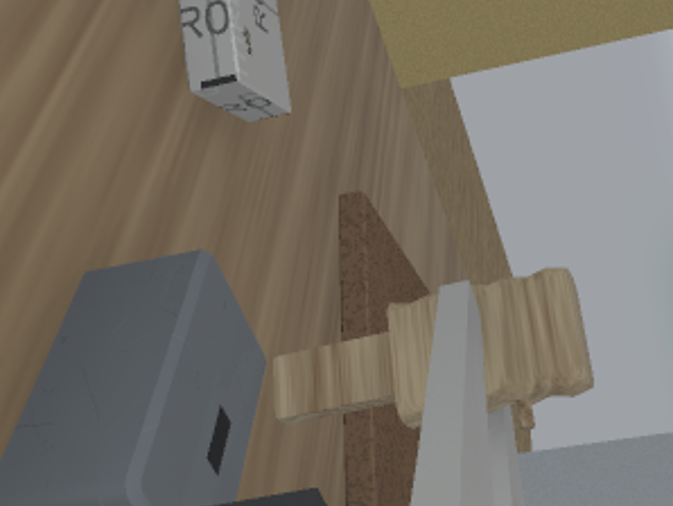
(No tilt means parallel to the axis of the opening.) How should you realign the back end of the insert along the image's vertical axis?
Tilt it down
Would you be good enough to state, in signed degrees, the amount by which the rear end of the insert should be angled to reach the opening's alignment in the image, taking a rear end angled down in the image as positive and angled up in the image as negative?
+3°
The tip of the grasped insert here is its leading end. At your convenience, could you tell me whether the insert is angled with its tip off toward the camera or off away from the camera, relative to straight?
Away
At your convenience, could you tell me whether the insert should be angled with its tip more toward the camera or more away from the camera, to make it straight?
Toward
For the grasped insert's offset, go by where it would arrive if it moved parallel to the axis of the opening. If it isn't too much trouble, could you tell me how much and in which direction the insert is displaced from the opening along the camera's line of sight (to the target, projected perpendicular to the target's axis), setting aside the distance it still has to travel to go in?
3.8 mm toward the camera
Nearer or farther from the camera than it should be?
nearer
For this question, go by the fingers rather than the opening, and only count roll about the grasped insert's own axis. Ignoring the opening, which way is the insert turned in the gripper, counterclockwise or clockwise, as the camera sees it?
It's turned counterclockwise in the gripper.
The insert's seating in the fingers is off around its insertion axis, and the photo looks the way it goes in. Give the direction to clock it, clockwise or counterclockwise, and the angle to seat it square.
clockwise, 25°
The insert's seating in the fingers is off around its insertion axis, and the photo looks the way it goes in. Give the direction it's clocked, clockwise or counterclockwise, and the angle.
counterclockwise, 25°
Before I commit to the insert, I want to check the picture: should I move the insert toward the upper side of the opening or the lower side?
Move it toward the lower side in the picture.
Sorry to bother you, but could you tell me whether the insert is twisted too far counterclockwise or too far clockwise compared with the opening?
Counterclockwise
